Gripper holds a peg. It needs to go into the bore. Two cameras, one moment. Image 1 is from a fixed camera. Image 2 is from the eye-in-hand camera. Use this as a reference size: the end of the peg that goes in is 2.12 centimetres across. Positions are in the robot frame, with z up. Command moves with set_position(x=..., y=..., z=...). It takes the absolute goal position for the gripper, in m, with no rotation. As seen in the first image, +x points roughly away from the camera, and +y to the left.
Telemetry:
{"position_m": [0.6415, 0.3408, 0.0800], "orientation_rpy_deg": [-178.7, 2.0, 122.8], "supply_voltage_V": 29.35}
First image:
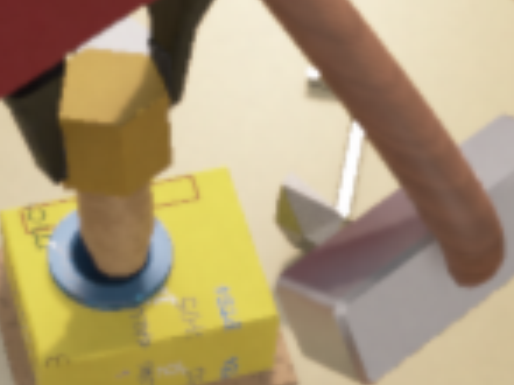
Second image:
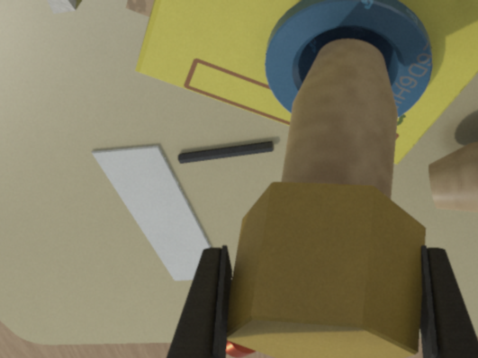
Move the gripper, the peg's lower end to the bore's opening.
set_position(x=0.6461, y=0.3433, z=0.0774)
